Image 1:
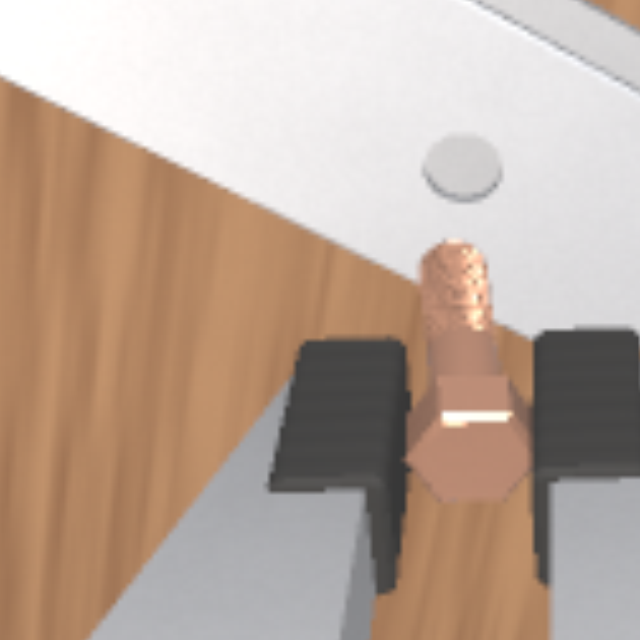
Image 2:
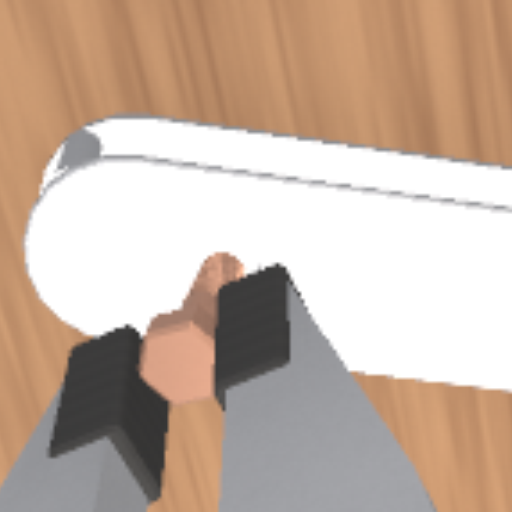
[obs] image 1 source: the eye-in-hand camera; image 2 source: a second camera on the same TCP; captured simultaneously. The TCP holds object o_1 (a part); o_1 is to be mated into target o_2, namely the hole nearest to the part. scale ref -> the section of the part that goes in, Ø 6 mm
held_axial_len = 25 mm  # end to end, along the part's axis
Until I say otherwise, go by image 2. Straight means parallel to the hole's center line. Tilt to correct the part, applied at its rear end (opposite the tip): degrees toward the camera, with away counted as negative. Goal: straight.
-3.5°
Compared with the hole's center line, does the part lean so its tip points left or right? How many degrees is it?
8.8° right
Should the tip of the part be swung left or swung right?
It should be swung left.
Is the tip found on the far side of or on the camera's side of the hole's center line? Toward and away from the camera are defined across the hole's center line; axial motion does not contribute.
camera's side
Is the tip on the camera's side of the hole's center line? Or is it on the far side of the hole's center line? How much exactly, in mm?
4.2 mm to the camera's side
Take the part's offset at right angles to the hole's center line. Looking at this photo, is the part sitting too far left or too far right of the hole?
It's sitting too far left.
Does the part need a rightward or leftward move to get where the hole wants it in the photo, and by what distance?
Rightward, 1.3 mm
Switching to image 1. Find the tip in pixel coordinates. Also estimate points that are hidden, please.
(452, 266)
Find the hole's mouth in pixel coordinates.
(463, 168)
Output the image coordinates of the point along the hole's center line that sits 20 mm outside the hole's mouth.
(453, 279)
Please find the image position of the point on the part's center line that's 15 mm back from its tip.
(464, 376)
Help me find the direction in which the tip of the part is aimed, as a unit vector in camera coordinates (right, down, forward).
[-0.16, -0.60, 0.79]
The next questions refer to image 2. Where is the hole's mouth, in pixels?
(234, 264)
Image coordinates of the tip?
(223, 272)
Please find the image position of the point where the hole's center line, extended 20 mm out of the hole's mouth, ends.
(230, 342)
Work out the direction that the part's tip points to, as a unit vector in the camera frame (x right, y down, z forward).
[0.11, -0.39, 0.92]
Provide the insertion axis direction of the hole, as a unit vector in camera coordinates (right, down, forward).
[-0.04, -0.46, 0.89]
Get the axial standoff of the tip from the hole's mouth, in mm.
10.3
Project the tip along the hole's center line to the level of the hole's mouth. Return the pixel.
(225, 235)
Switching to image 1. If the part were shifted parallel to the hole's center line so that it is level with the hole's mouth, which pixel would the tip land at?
(457, 210)
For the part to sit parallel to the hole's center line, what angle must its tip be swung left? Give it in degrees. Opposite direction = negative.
-7.0
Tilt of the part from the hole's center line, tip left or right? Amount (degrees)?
7.0° left
